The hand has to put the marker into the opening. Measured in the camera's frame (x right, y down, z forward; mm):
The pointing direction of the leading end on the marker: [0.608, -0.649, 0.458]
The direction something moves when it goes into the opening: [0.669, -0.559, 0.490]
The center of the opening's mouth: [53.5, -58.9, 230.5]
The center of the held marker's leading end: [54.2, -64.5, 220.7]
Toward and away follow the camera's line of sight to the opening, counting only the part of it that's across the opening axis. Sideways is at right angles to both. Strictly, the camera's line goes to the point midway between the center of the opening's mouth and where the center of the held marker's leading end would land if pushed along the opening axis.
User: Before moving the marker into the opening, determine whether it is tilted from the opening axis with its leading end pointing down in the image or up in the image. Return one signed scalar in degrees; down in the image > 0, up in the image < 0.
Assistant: -6.4
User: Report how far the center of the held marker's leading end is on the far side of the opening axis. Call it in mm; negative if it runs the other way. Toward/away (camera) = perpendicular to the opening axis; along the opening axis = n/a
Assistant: -10.3
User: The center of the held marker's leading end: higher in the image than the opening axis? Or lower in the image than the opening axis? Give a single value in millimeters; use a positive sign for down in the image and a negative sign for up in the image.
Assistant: -4.8
